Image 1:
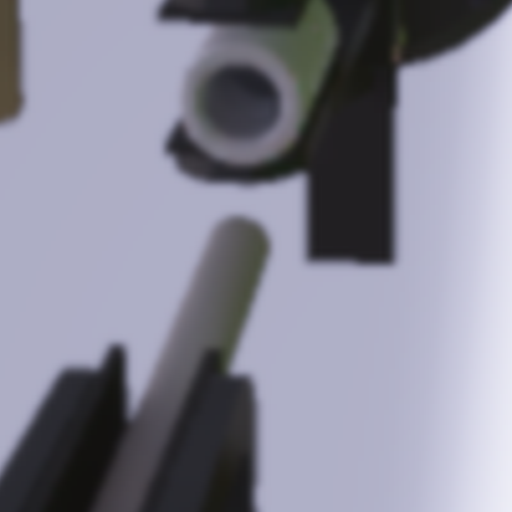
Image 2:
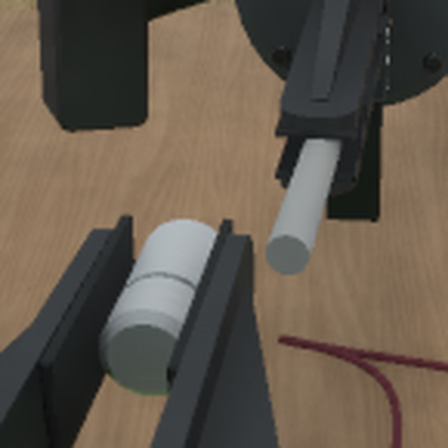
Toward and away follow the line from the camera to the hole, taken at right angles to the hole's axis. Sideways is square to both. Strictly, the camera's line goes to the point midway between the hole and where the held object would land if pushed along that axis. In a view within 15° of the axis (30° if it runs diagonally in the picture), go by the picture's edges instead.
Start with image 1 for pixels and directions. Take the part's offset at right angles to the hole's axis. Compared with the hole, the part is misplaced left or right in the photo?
Right
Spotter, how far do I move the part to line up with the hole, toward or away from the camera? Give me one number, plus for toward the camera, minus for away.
+12.2 mm
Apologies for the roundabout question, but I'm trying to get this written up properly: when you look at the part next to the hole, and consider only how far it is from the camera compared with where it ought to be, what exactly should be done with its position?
Move it closer to the camera
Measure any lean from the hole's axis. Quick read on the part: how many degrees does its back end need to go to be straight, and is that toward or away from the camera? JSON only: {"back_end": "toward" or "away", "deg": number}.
{"back_end": "toward", "deg": 2}
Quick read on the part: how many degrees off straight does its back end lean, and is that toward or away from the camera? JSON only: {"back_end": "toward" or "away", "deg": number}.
{"back_end": "away", "deg": 2}
